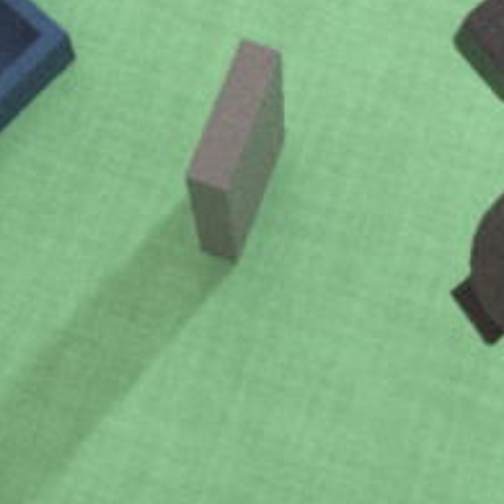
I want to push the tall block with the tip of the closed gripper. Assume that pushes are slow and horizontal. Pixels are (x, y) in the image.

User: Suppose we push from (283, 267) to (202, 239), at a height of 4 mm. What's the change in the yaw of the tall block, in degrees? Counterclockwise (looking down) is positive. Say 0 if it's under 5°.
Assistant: -31
